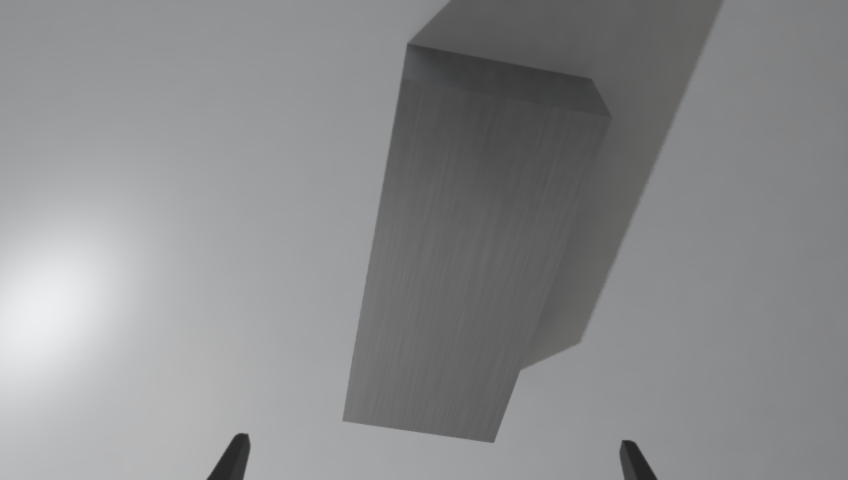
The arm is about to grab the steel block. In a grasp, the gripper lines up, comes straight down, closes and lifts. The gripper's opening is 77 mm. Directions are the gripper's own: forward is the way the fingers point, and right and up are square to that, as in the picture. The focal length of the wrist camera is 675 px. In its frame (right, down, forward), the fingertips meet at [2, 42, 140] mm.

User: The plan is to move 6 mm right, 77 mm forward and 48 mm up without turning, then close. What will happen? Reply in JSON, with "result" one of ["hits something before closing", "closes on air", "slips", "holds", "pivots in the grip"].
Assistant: {"result": "pivots in the grip"}
